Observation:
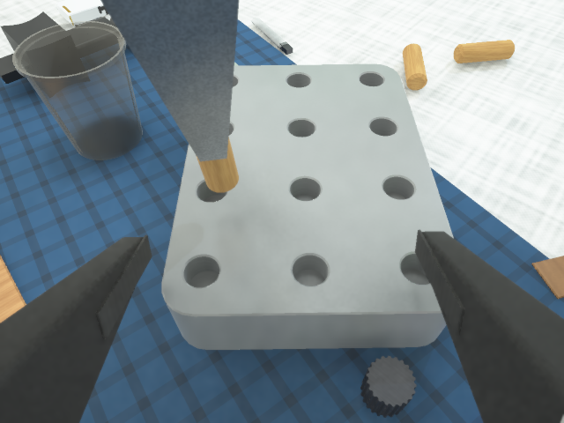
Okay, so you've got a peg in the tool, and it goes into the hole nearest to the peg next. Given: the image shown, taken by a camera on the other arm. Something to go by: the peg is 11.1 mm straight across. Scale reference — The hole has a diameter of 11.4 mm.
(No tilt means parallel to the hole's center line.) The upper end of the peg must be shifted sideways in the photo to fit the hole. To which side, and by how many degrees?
Right, 4.5°
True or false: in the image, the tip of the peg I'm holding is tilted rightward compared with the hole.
True
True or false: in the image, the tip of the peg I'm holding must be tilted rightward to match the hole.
False
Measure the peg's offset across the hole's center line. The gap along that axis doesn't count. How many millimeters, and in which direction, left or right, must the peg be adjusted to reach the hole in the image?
4.4 mm, left
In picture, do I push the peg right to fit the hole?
No
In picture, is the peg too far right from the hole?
Yes
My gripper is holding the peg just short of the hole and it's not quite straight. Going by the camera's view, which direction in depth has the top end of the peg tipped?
Toward the camera
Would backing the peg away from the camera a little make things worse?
No
